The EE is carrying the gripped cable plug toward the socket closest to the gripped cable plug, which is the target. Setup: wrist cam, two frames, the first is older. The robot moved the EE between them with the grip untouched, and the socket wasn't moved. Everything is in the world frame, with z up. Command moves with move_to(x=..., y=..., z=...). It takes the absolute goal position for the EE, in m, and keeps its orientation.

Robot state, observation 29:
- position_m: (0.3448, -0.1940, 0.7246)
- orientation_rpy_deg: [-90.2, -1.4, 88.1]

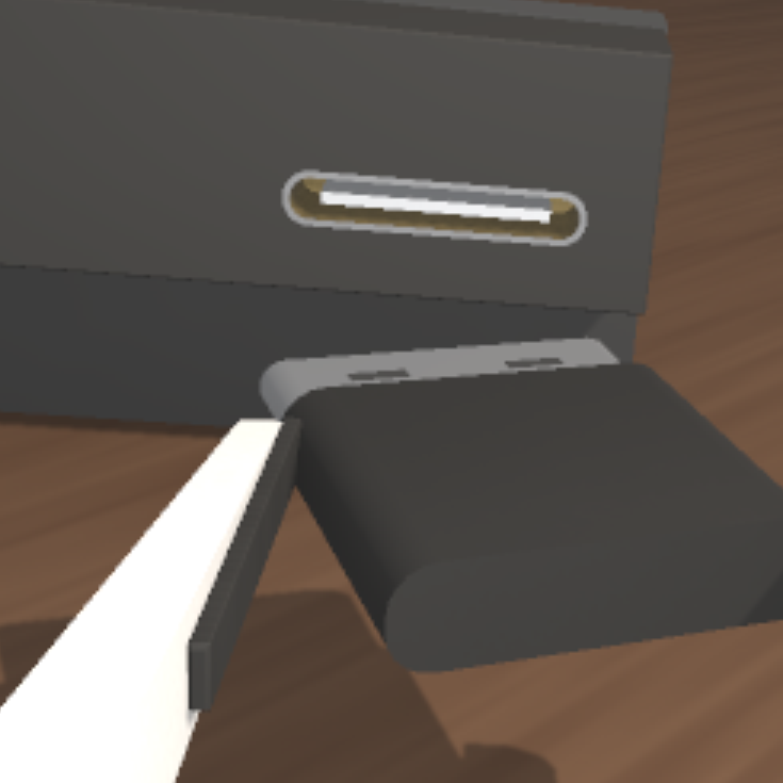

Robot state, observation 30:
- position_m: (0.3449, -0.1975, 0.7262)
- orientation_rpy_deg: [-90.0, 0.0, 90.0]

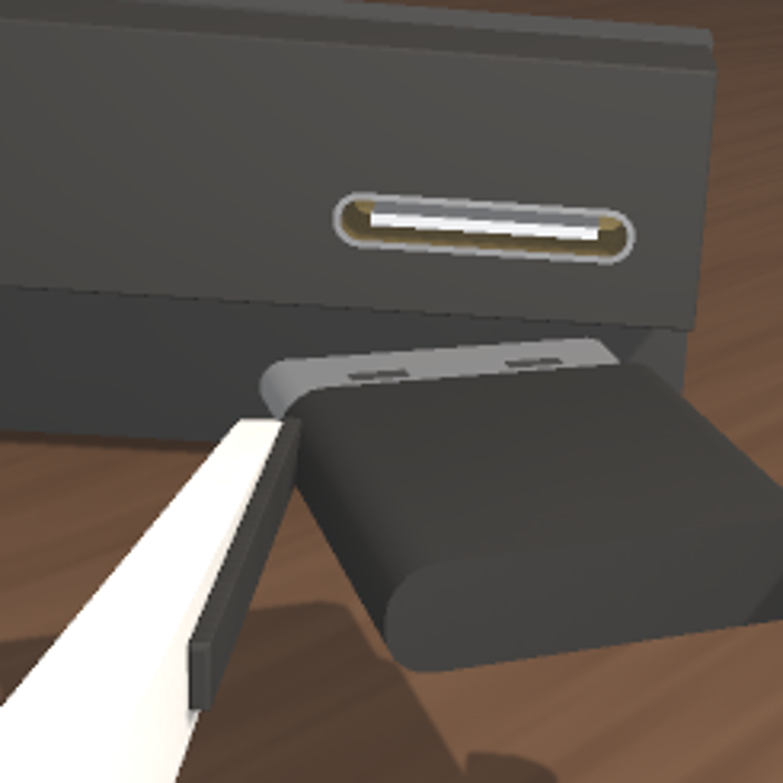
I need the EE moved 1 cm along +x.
move_to(x=0.3549, y=-0.1975, z=0.7262)
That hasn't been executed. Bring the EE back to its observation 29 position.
move_to(x=0.3448, y=-0.1940, z=0.7246)
